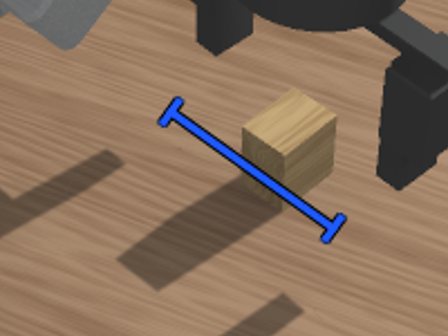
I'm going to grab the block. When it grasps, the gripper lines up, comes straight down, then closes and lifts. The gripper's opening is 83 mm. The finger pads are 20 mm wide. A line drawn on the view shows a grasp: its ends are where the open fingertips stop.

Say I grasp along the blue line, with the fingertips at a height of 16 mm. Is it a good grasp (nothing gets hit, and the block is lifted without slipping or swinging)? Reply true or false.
true
